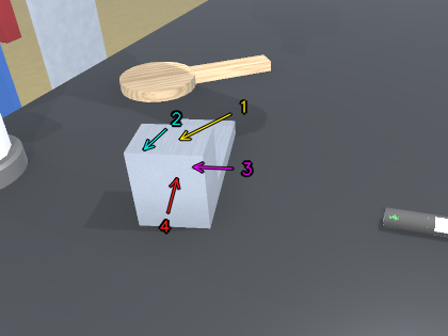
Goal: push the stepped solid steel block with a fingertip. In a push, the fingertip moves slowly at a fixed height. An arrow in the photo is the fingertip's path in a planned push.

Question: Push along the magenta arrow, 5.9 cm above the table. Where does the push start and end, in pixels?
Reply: From [232, 168] to [194, 167]

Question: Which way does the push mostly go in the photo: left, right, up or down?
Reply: left

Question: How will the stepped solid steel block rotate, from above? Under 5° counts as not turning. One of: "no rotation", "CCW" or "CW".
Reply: CW
